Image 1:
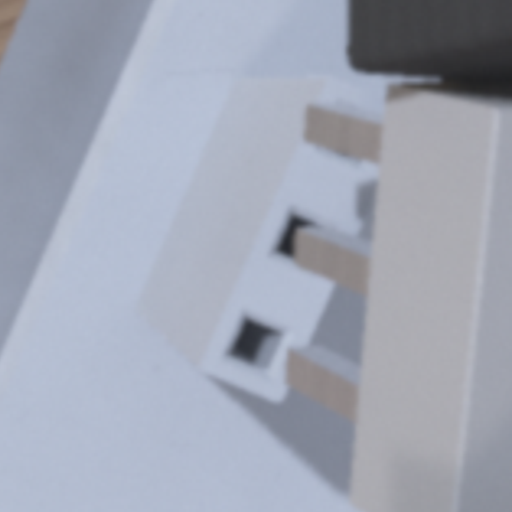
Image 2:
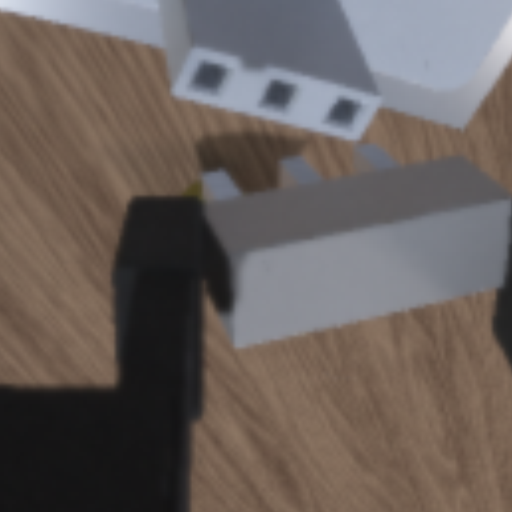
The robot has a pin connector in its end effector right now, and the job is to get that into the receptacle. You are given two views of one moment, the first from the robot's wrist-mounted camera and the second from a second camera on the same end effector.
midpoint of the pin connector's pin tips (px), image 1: [311, 245]
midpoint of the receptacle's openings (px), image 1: [304, 241]
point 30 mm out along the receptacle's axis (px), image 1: [391, 272]
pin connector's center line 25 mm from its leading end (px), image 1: [476, 313]
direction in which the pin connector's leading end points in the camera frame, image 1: [-0.33, -0.24, 0.91]
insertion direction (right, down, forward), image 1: [-0.02, -0.11, 0.99]
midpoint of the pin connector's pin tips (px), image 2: [290, 169]
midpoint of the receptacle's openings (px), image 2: [280, 96]
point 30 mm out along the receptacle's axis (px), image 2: [320, 229]
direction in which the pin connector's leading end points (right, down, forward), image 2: [-0.26, -0.44, 0.86]
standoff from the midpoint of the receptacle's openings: 14.0 mm
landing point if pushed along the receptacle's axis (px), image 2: [274, 111]
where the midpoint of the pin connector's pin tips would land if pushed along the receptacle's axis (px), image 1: [277, 232]

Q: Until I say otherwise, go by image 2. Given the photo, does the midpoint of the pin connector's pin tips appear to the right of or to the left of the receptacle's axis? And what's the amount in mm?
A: left, 1.6 mm

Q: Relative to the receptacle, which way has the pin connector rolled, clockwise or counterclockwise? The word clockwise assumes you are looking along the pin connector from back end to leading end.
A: counterclockwise

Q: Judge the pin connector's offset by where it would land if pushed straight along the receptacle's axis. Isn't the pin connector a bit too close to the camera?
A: No

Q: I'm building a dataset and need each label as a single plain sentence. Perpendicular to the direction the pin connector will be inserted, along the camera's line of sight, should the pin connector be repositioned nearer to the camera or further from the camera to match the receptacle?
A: It should be repositioned nearer to the camera.

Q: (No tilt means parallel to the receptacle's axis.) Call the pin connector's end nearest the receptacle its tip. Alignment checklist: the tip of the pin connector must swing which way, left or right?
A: right

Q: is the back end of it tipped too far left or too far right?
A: right

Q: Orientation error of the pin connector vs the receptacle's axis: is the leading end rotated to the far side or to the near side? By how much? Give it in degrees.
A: far side, 16°

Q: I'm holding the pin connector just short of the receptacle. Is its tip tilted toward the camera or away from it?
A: Away from the camera.
